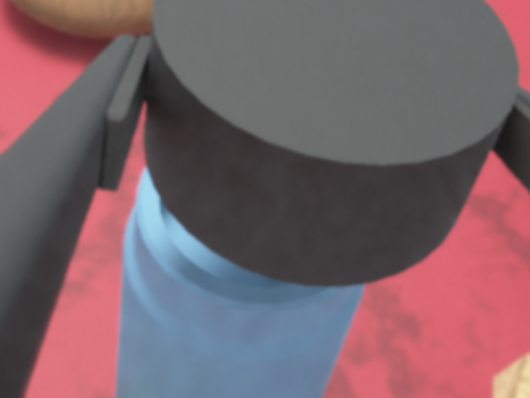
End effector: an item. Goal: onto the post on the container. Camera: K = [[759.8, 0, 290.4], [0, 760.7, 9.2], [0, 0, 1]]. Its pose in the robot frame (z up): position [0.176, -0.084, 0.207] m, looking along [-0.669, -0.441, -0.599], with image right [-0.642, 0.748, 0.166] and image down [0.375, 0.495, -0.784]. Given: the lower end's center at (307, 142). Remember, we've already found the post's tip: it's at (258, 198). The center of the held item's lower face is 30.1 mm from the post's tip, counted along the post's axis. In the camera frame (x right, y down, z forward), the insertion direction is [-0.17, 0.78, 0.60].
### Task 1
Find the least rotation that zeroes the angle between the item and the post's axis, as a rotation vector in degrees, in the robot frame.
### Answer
[0, 0, 0]
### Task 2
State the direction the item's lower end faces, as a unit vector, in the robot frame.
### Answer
[0.00, 0.00, -1.00]
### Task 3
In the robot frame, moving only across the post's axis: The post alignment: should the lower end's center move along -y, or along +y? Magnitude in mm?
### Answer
-y, 10.9 mm
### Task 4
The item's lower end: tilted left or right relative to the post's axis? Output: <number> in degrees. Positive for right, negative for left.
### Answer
0
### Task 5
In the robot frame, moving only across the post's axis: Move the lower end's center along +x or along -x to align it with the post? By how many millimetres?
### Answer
-x, 6.1 mm
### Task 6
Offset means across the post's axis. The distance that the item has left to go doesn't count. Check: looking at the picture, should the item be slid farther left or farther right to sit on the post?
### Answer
Farther left
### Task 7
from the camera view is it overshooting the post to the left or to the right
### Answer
to the right
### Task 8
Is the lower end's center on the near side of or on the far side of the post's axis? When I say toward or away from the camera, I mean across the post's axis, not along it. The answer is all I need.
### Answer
Near side
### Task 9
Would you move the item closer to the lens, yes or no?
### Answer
No
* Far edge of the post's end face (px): (278, 119)
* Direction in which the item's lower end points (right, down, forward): [-0.17, 0.78, 0.60]
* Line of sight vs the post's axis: 39°
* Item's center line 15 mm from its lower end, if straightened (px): (324, 76)
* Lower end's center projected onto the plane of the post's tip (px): (278, 251)
